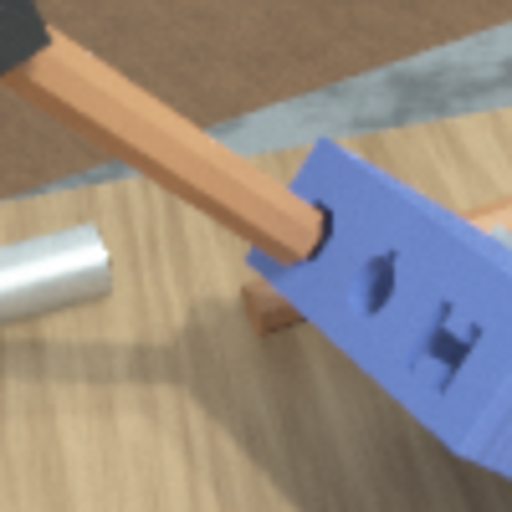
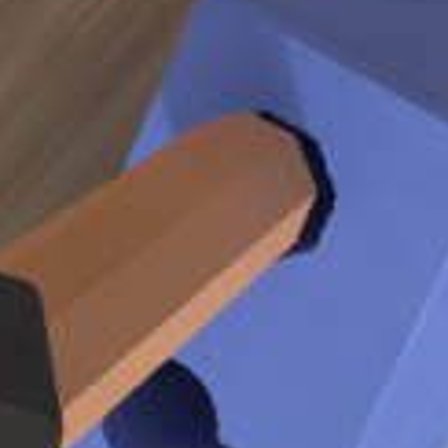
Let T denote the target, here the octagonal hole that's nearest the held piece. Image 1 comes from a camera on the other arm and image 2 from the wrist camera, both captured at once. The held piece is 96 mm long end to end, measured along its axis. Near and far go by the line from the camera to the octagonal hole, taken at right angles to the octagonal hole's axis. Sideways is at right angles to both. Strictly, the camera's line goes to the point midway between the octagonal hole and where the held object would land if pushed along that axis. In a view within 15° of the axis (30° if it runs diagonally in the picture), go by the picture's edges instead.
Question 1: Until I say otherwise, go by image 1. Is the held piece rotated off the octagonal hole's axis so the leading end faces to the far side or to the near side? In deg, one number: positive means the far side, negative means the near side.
1
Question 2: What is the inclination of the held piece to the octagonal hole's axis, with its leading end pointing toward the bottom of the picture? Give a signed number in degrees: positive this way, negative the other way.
5
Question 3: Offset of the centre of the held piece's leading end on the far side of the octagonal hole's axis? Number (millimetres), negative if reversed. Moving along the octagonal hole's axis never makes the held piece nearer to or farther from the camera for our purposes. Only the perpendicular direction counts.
0
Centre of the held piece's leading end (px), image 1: (297, 235)
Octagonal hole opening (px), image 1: (308, 233)
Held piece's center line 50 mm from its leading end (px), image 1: (108, 109)
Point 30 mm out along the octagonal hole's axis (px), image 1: (193, 172)
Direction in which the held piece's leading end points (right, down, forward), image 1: [0.63, 0.32, 0.70]
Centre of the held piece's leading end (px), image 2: (243, 183)
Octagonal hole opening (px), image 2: (263, 186)
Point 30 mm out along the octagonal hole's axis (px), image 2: (129, 255)
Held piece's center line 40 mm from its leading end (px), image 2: (85, 304)
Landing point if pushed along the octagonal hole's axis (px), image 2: (252, 179)
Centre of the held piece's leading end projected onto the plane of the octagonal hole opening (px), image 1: (304, 239)
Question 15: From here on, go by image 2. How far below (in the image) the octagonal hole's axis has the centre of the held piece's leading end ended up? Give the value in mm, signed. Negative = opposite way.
-1
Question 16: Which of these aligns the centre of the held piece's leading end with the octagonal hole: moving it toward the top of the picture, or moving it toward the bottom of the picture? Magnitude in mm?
Down, 1 mm
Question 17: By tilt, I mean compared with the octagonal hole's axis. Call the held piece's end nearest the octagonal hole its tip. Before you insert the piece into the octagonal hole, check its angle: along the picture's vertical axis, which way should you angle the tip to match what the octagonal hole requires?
Down
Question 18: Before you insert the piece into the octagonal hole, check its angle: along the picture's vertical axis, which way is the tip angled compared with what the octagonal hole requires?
Up
